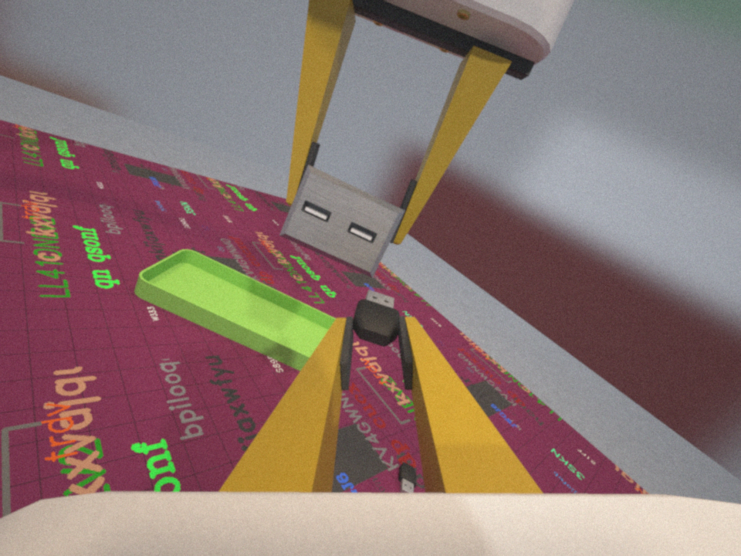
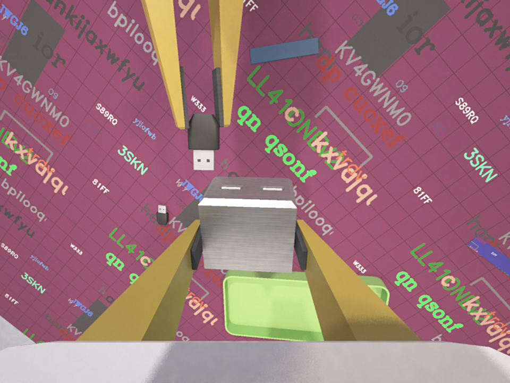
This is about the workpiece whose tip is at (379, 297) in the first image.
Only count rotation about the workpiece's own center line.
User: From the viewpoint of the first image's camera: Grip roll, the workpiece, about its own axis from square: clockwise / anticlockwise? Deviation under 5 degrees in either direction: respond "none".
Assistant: Clockwise
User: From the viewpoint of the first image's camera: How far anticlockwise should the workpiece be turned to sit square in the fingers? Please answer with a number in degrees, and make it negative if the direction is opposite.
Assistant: 19
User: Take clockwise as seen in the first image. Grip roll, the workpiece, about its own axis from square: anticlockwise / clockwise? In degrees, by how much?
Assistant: 19 degrees clockwise
